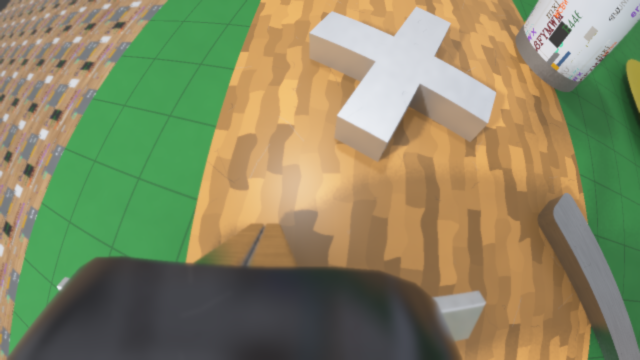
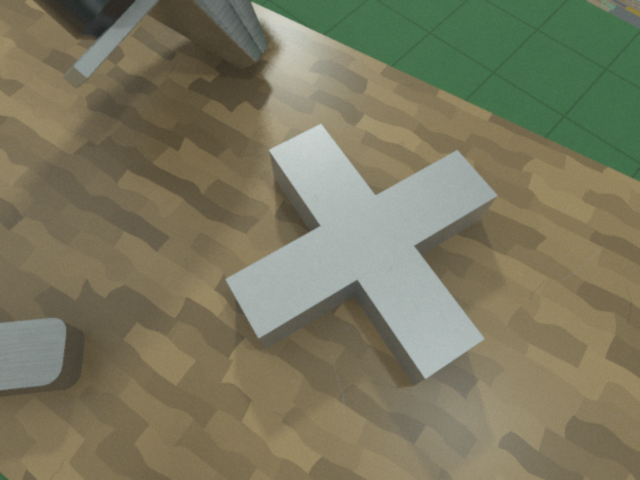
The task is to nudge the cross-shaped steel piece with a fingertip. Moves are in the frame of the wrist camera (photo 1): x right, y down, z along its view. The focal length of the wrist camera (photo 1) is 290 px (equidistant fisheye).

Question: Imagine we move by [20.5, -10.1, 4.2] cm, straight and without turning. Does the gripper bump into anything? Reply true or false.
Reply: true
